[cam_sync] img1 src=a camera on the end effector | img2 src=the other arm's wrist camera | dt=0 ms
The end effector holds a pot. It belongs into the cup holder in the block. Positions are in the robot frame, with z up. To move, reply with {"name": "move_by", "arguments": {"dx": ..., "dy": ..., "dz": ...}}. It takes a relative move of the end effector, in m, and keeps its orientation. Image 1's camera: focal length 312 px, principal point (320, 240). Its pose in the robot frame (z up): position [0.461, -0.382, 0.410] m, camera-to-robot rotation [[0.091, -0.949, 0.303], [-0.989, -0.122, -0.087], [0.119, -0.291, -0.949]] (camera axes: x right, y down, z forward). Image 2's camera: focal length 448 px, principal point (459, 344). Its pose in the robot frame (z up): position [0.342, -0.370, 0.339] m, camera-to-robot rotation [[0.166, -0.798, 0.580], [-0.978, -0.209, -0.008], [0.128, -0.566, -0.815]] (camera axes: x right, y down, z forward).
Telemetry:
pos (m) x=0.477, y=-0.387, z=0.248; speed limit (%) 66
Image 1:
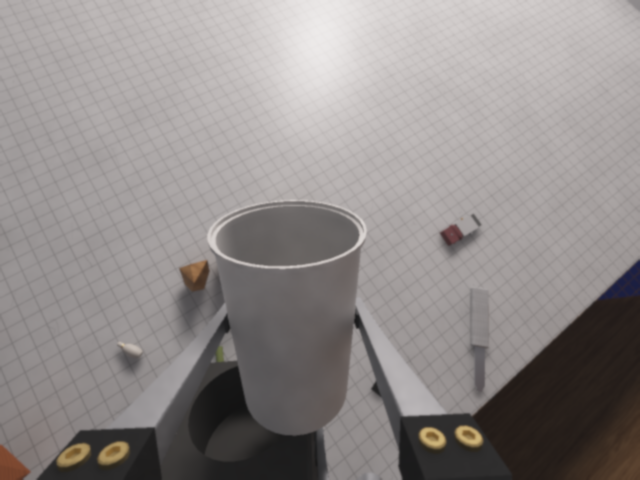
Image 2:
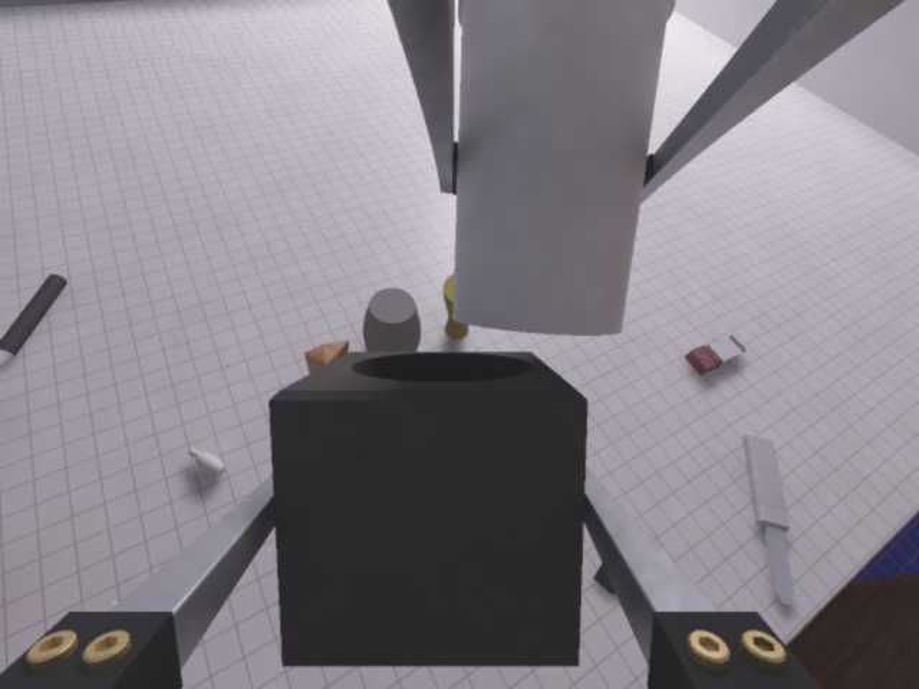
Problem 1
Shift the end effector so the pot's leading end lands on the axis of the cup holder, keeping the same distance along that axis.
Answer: {"name": "move_by", "arguments": {"dx": -0.004, "dy": 0.030, "dz": -0.005}}
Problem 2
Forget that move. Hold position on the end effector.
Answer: {"name": "move_by", "arguments": {"dx": 0.000, "dy": 0.000, "dz": 0.000}}
